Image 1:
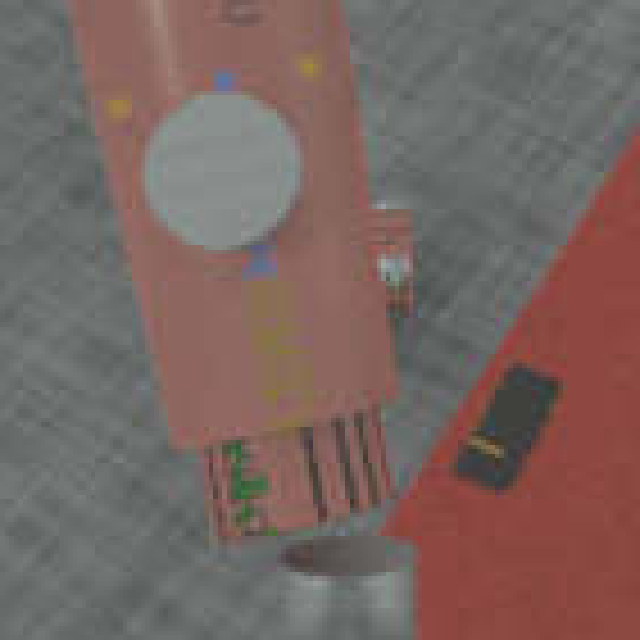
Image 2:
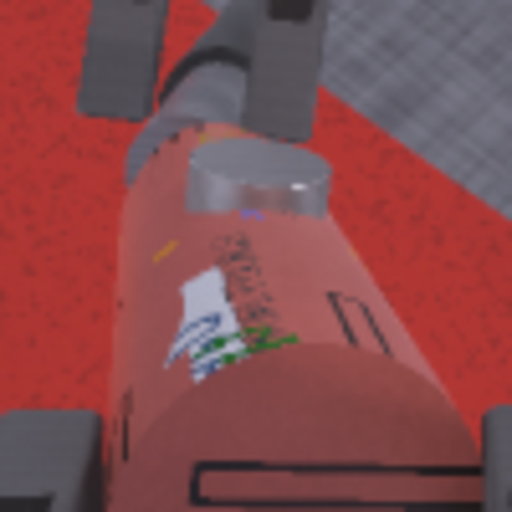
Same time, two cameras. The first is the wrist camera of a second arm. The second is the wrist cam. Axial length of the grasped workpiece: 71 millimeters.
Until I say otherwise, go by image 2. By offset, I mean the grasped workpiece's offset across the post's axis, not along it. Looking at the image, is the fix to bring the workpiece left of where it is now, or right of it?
The fix is to bring it left.
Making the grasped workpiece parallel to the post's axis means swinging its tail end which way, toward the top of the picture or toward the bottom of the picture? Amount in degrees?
up, 9°
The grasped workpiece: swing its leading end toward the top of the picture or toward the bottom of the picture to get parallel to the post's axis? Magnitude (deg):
down, 9°
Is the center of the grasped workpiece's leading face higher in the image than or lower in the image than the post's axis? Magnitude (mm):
lower, 2 mm
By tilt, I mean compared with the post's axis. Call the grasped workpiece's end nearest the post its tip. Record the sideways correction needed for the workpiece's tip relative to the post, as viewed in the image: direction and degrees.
Right, 11°
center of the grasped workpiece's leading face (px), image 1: (305, 516)
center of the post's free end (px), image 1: (348, 555)
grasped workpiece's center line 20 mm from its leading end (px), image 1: (264, 298)
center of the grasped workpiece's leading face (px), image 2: (210, 196)
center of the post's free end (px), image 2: (179, 170)
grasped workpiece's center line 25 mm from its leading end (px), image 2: (234, 285)
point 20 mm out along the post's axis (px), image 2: (158, 206)
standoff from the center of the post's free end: 3 mm
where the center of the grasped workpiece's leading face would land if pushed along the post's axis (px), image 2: (213, 191)
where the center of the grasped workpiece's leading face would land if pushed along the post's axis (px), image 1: (305, 549)
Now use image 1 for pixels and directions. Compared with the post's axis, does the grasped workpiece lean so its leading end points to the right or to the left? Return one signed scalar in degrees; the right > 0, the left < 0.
11
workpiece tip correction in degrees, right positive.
-11
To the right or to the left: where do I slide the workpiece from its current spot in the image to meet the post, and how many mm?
To the right, 4 mm
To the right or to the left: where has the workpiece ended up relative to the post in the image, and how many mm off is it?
To the left, 4 mm
